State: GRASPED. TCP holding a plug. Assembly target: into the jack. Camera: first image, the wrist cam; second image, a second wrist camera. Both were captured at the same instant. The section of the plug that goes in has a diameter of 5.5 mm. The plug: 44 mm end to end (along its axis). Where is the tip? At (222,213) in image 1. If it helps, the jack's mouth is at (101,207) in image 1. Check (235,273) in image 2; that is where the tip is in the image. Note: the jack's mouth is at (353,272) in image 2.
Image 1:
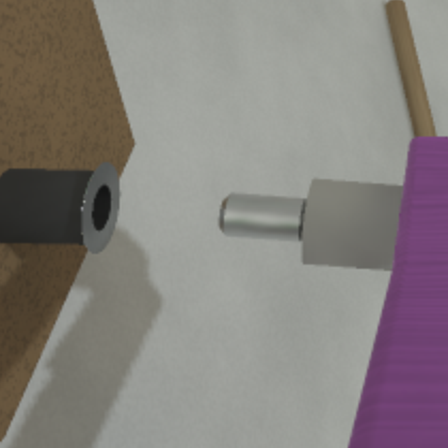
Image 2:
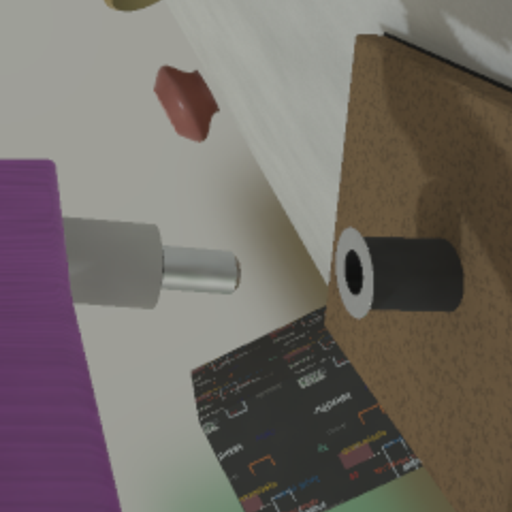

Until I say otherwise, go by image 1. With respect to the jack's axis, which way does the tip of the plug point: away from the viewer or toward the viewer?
toward

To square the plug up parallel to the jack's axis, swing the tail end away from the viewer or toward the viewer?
toward

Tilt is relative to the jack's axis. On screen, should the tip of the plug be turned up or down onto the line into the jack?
down

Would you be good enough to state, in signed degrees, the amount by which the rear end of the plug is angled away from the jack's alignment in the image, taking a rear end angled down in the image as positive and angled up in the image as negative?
+3°

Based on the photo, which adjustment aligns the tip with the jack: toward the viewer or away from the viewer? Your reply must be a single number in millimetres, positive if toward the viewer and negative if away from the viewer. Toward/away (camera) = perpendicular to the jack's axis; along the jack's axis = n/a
-0.5
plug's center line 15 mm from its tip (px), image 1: (340,223)
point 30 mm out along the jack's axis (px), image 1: (335,213)
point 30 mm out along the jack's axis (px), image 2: (126,266)
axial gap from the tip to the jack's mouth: 15.7 mm
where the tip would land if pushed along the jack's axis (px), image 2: (355,275)
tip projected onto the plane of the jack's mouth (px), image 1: (99,210)

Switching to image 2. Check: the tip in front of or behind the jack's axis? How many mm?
0.5 mm in front
